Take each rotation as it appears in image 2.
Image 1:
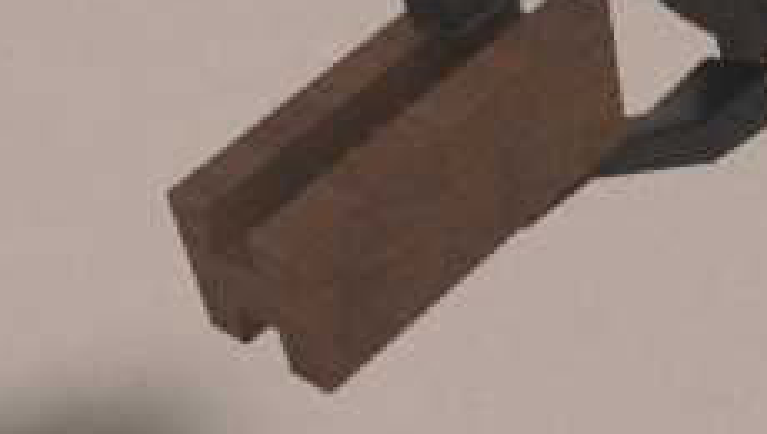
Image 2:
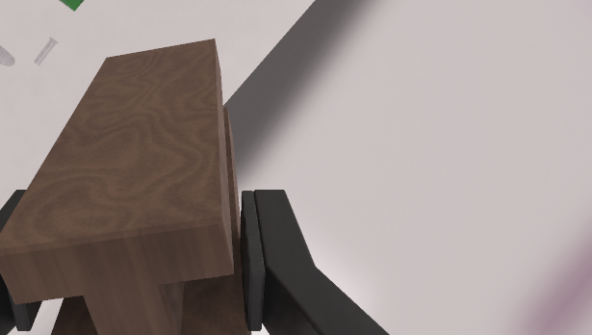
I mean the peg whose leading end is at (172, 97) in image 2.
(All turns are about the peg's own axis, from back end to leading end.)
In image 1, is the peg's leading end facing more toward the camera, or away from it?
toward
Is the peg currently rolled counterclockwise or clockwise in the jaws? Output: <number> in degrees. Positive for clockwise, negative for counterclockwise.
-10.3
